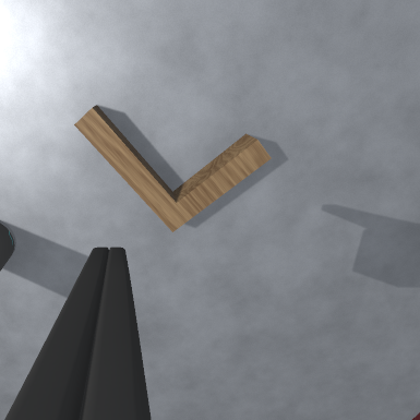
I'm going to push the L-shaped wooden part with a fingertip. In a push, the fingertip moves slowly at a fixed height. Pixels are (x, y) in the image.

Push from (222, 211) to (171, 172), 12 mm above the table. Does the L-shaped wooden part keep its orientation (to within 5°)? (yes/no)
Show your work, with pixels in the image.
In the image, it goes mostly left.
The center of mass is at (168, 172).
The push's line passes through the center of mass.
Pushing left, through the center of mass, slides it with almost no turn.
Answer: yes
